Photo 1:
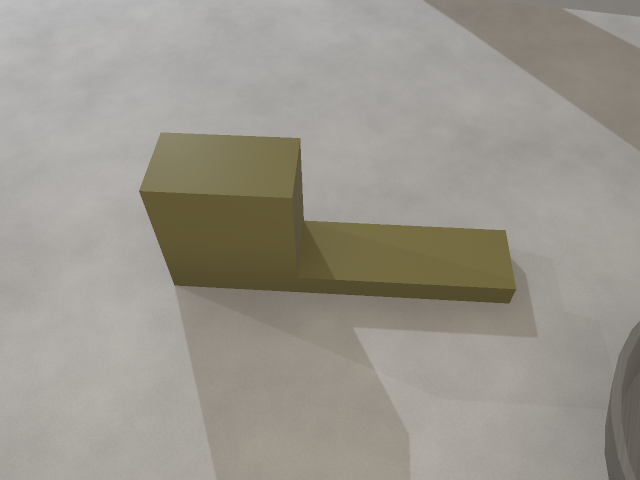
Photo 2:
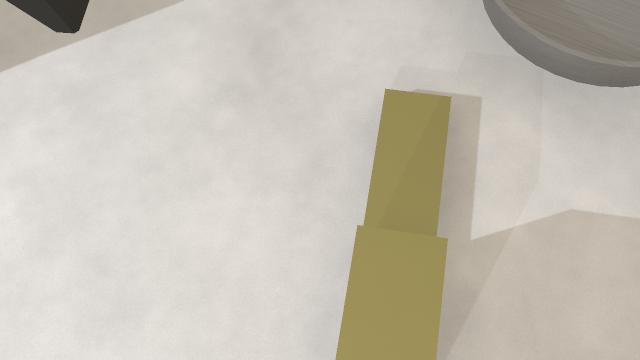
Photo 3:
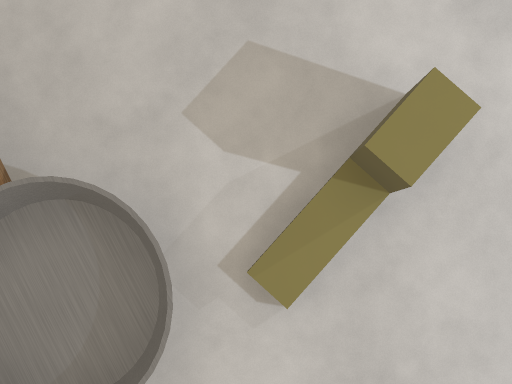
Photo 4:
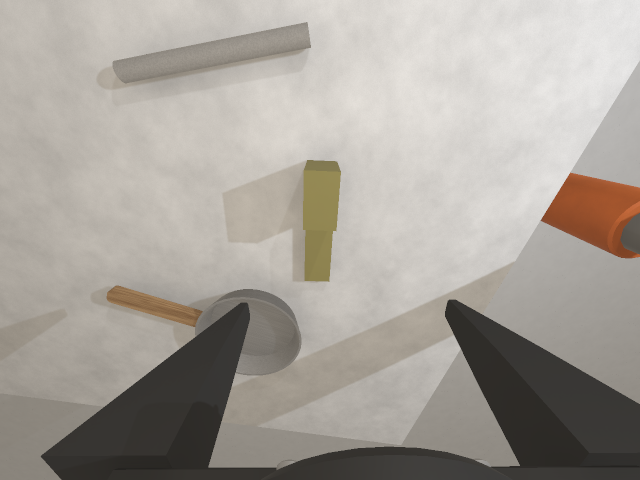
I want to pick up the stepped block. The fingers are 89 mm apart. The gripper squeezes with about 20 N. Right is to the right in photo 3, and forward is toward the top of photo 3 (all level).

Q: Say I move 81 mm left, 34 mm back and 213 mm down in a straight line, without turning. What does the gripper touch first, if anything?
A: Nothing
